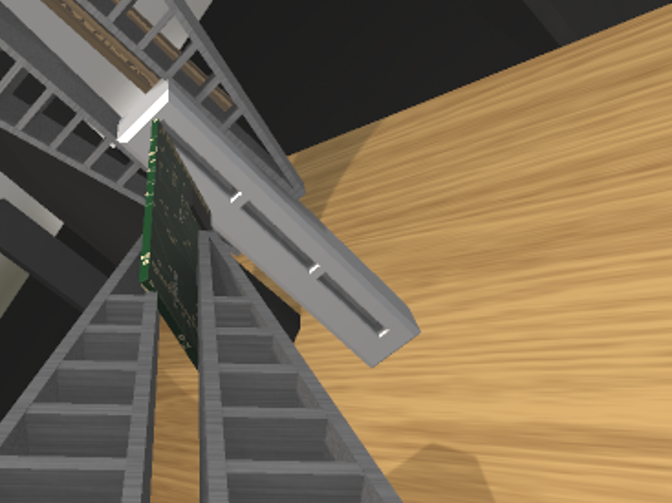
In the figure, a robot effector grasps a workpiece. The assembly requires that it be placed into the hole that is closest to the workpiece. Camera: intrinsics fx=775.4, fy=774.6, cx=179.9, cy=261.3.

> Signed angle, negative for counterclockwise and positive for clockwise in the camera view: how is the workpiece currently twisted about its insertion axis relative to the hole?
18°
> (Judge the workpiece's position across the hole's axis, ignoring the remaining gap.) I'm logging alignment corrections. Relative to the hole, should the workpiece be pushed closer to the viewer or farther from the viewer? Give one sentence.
It should be pushed farther from the viewer.
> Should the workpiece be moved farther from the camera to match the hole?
Yes
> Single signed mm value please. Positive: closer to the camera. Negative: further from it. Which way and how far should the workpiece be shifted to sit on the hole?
-6
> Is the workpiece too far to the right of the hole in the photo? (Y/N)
N
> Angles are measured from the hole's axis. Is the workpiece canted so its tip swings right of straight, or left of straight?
Right
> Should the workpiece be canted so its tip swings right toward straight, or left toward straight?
Left
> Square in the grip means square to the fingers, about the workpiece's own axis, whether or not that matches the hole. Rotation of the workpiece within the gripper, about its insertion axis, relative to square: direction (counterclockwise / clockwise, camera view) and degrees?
counterclockwise, 28°
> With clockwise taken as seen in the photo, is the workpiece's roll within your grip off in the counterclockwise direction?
Yes
